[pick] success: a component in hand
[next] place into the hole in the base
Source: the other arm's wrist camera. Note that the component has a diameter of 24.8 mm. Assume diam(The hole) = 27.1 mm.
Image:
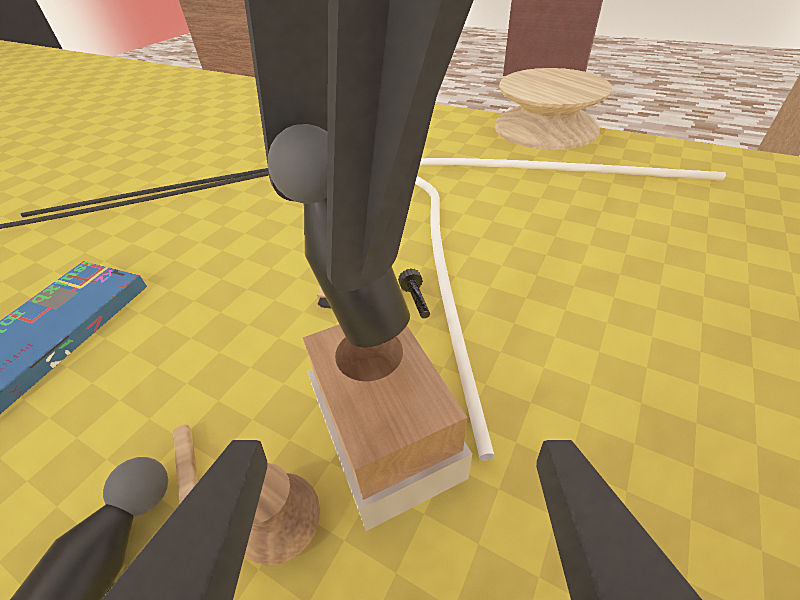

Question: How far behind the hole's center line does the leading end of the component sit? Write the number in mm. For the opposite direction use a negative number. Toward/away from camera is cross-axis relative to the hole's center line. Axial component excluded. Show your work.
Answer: Bottom at x=378, y=325, hole at x=369, y=352
Gap along the axis ≈ 17.6 mm
Pushed straight in, it lands at x=382, y=355
Its miss has a component of 4.5 px toward the viewer
Scale that way ≈ 1.98 px/mm
Offset = 4.5 / 1.98 = 2.3 mm
Answer: -2.3
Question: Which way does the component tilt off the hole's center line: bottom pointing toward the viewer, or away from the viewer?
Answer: toward
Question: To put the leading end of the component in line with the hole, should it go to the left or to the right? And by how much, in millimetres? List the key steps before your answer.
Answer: Bottom at x=378, y=325, hole at x=369, y=352
Gap along the axis ≈ 17.6 mm
Pushed straight in, it lands at x=382, y=355
Its miss has a component of 12.5 px to the right
Scale that way ≈ 2.53 px/mm
Offset = 12.5 / 2.53 = 4.9 mm
Answer: 4.9 mm left
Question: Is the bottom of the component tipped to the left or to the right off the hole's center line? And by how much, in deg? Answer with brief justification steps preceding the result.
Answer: Bottom at x=378, y=325
50 mm back along its center line: x=322, y=198
If it were straight, that would be at x=363, y=206
The difference has a component of 40.7 px to the left
At about 3.42 px/mm, that's 40.7 / 3.42 = 11.9 mm
Its upper end leans asin(11.9 / 50) = 14° that way, so its bottom points to the right
Answer: 14° right
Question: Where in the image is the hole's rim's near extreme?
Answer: x=372, y=380
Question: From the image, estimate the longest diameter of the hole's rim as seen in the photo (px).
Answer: 68
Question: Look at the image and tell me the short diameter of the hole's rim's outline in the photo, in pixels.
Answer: 53
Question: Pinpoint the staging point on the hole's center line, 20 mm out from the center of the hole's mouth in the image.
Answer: x=363, y=318
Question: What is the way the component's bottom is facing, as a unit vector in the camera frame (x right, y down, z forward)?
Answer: [0.32, 0.81, 0.50]
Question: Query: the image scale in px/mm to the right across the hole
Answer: 2.5
